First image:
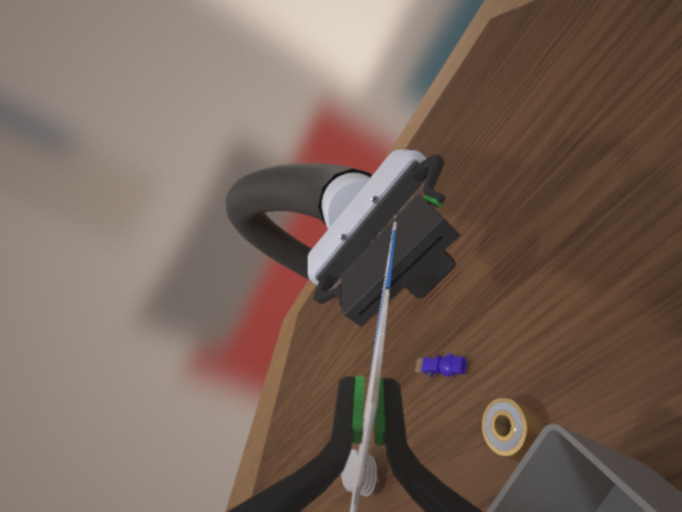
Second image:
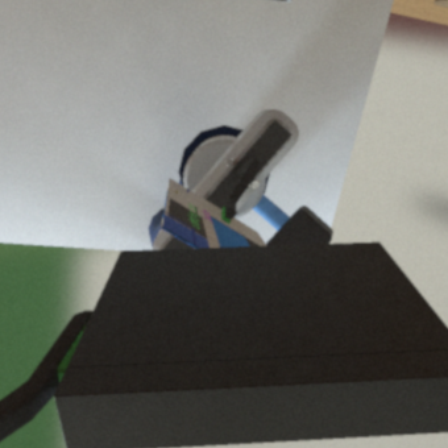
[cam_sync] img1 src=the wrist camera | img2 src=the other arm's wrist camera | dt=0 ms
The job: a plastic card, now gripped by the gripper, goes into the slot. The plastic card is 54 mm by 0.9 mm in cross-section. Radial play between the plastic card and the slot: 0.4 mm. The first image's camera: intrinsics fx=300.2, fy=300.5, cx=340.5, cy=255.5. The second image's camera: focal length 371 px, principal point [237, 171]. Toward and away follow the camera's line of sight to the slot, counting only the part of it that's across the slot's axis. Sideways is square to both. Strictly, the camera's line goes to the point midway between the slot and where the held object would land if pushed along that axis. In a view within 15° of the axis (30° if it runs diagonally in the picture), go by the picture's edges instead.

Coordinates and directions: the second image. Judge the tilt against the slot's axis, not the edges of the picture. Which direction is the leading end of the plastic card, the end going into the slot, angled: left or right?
right

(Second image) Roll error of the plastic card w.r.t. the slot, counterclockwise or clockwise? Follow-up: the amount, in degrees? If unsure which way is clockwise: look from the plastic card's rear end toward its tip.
Counterclockwise, 36°

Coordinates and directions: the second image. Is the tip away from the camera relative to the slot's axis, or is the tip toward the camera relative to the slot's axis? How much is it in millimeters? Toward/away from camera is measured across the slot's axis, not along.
Away, 8 mm

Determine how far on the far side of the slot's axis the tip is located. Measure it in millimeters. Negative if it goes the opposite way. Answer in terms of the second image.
8

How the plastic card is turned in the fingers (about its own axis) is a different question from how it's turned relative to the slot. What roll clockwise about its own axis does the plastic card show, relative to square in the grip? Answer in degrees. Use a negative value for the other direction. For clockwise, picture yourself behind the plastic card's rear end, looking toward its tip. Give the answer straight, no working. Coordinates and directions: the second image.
6

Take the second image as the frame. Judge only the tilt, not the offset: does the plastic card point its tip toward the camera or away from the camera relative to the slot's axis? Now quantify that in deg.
Toward, 11°

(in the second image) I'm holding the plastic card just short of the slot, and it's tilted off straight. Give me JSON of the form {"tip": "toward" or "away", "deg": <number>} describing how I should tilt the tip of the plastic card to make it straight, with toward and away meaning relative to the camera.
{"tip": "away", "deg": 11}
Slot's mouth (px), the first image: [398, 278]
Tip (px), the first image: [385, 281]
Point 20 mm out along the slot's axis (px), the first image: [408, 303]
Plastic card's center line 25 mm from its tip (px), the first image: [381, 313]
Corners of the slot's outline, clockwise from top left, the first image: [359, 313], [440, 236], [442, 238], [361, 314]
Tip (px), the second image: [242, 274]
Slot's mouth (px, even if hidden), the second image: [251, 266]
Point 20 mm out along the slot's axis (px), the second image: [246, 229]
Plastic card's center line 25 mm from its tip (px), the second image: [230, 245]
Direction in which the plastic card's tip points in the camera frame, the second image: [0.15, 0.14, -0.98]
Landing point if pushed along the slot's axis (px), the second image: [244, 293]
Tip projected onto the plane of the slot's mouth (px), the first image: [382, 271]

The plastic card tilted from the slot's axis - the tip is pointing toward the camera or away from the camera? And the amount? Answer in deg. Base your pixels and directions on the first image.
Away, 7°

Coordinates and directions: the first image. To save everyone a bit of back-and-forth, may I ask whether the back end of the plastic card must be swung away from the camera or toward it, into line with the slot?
Away

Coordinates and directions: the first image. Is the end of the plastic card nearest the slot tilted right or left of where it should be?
right

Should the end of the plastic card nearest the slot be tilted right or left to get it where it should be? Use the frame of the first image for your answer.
left

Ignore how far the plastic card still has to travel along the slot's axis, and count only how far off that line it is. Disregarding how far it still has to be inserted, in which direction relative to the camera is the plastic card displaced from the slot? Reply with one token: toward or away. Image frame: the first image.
toward

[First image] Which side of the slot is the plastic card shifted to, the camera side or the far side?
The camera side, 6 mm.
